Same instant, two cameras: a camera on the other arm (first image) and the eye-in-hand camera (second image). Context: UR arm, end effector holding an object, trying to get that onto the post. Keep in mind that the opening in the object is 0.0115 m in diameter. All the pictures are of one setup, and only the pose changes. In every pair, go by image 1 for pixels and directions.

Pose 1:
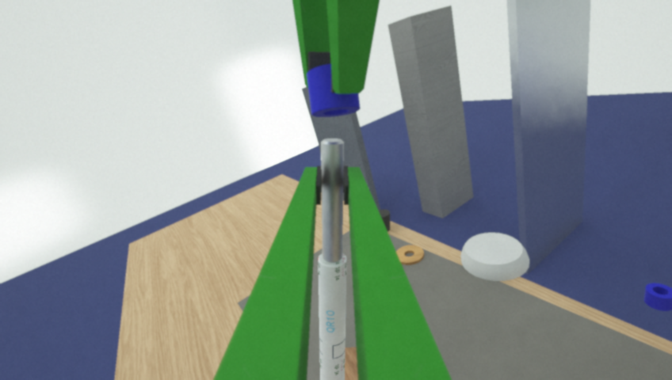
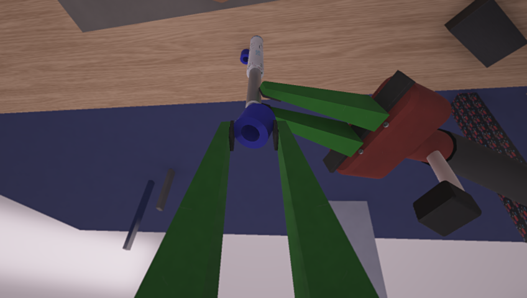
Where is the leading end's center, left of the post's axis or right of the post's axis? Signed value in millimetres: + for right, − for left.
1.6
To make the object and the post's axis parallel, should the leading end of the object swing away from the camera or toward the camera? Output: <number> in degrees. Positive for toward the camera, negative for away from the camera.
-16
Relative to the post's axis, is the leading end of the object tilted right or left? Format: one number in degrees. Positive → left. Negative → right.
-7
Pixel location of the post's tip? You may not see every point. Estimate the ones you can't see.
(332, 140)
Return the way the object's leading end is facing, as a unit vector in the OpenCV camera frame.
[0.12, 0.99, 0.05]

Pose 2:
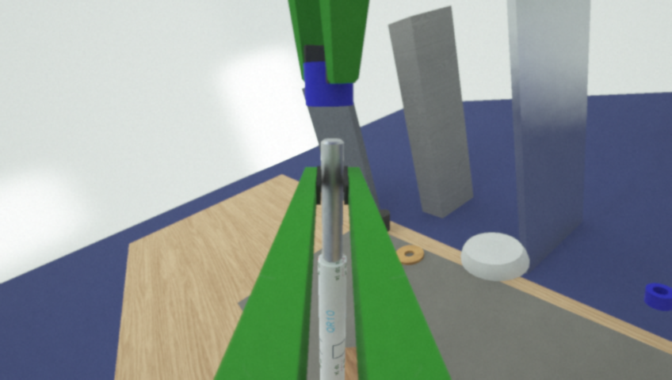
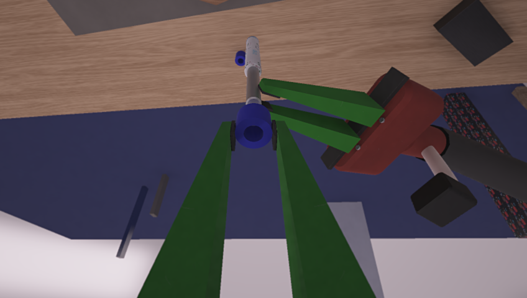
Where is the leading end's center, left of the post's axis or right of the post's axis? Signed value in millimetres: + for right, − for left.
-1.3
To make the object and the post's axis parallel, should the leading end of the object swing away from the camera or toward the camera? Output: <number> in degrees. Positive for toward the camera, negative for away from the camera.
-1
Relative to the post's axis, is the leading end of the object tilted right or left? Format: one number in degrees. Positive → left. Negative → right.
-1
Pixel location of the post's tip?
(332, 140)
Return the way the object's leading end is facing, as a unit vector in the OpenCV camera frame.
[0.01, 0.95, 0.31]
